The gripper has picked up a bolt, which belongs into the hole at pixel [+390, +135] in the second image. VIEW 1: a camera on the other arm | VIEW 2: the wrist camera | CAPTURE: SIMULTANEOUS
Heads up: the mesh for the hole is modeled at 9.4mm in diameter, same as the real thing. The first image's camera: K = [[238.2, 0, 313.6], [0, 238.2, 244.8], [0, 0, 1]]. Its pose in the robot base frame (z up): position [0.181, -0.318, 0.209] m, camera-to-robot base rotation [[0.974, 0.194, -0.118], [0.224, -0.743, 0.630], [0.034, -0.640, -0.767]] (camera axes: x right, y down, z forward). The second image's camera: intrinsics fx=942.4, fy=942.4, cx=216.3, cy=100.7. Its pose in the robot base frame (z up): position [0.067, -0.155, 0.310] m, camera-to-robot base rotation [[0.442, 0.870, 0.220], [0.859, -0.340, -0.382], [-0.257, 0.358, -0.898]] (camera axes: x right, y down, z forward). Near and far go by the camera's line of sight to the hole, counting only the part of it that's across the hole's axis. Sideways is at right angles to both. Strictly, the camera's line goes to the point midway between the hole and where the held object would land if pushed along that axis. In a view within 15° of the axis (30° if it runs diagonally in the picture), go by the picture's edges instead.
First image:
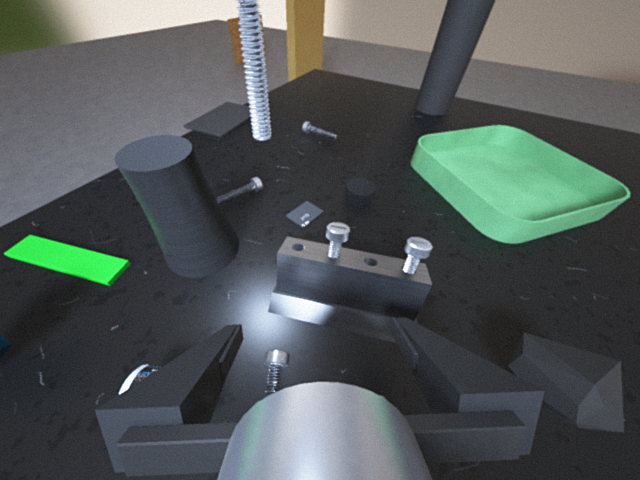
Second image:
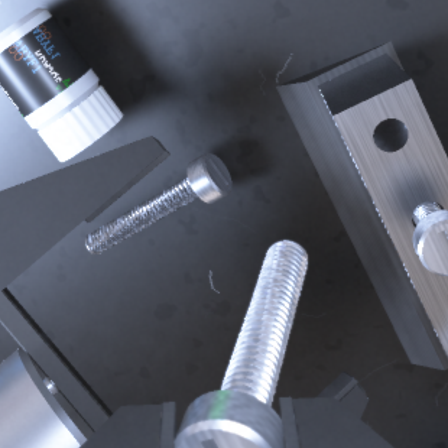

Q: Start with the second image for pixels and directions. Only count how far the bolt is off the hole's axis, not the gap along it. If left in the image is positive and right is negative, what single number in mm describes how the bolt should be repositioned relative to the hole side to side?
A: -32 mm
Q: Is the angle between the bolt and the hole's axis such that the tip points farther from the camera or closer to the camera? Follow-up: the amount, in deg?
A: closer, 1.2°
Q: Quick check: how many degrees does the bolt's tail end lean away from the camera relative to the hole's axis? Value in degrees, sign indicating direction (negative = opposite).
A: 1.2
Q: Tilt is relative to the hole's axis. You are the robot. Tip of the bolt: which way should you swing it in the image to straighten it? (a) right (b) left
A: b
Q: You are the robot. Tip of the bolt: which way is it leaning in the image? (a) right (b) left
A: a
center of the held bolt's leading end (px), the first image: [262, 137]
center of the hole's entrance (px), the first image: [298, 247]
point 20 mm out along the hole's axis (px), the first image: [300, 222]
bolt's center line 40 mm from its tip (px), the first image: [248, 9]
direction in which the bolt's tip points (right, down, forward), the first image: [-0.06, 0.66, 0.75]
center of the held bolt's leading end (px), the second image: [287, 257]
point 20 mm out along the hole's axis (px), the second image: [406, 157]
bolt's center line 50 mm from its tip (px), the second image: [233, 439]
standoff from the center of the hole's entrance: 75 mm
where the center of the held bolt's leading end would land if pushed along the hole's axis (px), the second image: [263, 143]
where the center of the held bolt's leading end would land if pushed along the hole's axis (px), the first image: [264, 269]
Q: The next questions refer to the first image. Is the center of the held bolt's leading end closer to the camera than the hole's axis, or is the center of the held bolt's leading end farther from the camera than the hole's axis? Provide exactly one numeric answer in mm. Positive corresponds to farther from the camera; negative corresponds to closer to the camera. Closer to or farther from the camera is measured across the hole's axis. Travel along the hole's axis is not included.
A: -26
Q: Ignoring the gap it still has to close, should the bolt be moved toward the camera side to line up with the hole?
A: No
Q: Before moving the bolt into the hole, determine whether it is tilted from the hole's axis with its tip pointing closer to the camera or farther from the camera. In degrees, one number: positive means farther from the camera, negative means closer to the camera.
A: 15.0
